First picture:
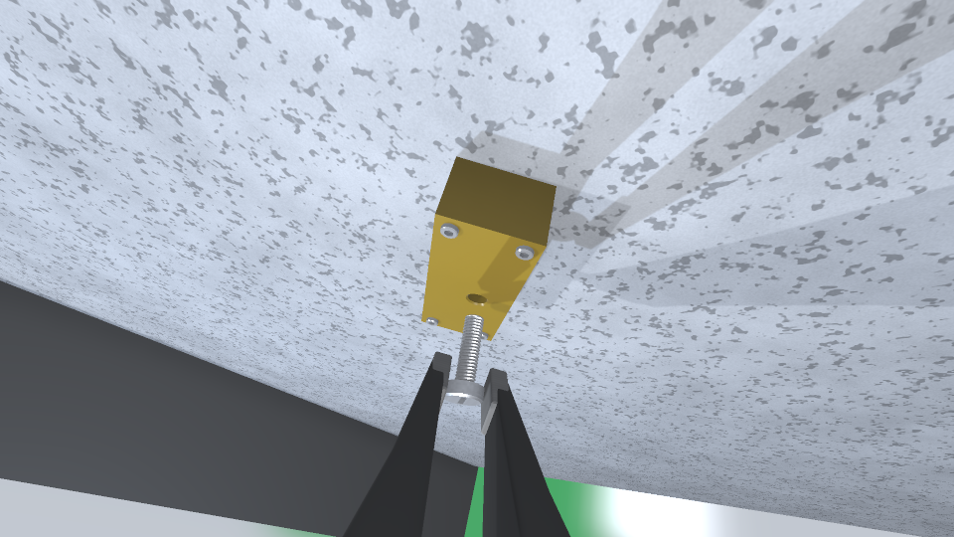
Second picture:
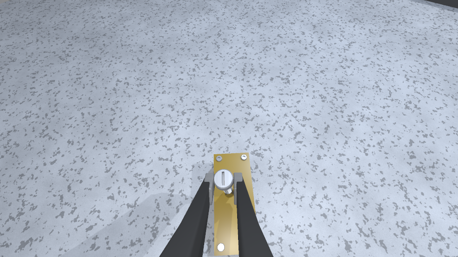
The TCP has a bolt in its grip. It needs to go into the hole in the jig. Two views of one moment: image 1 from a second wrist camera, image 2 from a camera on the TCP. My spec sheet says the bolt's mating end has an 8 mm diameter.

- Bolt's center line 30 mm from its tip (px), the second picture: (223, 179)
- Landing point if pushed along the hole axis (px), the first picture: (479, 301)
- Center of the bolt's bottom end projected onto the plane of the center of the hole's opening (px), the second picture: (228, 191)
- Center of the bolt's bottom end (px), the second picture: (228, 189)
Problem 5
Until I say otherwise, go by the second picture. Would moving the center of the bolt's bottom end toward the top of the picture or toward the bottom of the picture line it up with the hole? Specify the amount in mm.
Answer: Down, 1 mm
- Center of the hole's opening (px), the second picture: (229, 192)
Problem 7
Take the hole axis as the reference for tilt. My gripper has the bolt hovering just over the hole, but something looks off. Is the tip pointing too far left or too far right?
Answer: Too far right.
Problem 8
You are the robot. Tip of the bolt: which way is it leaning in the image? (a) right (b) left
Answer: a
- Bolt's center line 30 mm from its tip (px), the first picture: (463, 392)
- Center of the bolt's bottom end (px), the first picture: (474, 318)
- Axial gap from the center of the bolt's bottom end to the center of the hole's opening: 8 mm
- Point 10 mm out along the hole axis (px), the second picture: (229, 189)
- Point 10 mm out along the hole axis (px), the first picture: (471, 321)
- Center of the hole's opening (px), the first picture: (477, 299)
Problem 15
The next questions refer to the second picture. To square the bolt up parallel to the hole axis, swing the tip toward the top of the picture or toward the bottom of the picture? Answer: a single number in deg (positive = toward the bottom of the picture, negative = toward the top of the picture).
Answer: 0
